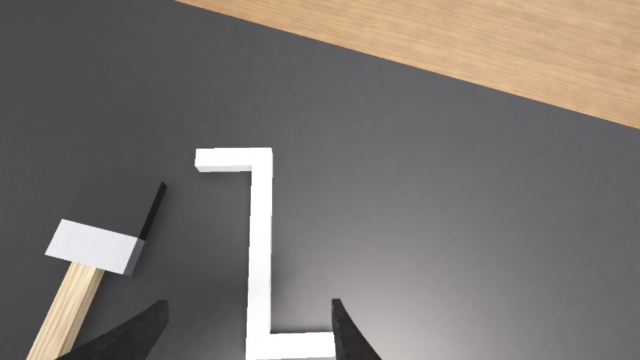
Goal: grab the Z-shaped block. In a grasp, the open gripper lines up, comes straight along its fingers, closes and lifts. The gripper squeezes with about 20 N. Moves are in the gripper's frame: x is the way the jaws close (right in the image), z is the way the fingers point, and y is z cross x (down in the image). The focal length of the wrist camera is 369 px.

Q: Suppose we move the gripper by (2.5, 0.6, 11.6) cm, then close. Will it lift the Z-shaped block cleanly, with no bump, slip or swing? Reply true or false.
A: false

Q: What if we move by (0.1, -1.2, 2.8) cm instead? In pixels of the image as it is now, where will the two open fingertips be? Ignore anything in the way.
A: (190, 261) and (329, 260)

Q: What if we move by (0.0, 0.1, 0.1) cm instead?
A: (169, 311) and (331, 309)

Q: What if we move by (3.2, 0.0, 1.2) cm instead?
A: (252, 298) and (401, 297)

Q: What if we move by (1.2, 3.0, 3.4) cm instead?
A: (219, 337) and (349, 335)

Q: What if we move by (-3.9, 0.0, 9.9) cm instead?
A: (164, 246) and (264, 246)

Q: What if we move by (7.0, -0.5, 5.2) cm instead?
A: (331, 259) and (449, 258)
